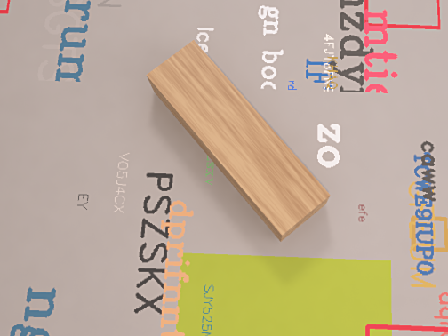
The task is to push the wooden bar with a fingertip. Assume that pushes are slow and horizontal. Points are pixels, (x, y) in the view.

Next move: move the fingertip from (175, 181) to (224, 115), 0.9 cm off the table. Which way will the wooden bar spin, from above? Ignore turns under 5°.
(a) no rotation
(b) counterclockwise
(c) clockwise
c
